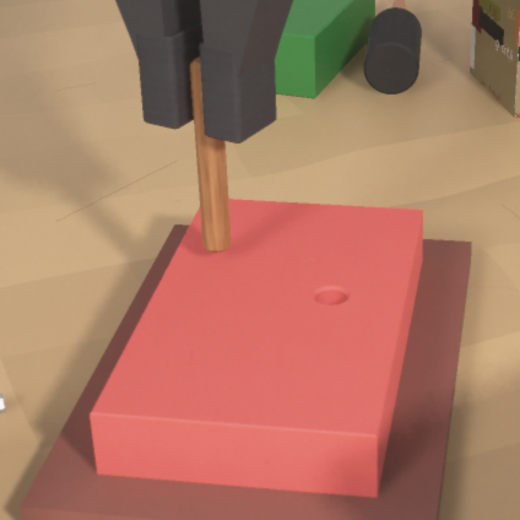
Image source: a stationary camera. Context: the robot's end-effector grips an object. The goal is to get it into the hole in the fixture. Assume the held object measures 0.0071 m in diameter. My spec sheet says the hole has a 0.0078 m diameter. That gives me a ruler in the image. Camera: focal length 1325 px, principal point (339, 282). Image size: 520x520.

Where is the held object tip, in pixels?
(217, 248)
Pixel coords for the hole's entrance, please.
(331, 295)
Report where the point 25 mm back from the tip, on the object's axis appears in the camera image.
(211, 157)
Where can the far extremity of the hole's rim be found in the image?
(330, 287)
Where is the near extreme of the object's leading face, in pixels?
(217, 252)
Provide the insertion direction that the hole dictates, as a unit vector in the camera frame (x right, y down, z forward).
[0.01, 0.87, 0.50]
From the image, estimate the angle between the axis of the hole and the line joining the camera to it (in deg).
59°
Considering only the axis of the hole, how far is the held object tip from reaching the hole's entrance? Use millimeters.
4 mm
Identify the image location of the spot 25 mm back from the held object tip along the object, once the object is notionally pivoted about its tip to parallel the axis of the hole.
(211, 157)
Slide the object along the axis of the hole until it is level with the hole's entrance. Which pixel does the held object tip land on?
(218, 262)
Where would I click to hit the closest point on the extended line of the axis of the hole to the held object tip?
(330, 280)
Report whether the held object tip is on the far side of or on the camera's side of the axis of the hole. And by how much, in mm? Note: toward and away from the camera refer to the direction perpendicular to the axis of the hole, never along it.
Far side, 19 mm
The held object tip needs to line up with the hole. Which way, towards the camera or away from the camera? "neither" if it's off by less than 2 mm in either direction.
Towards
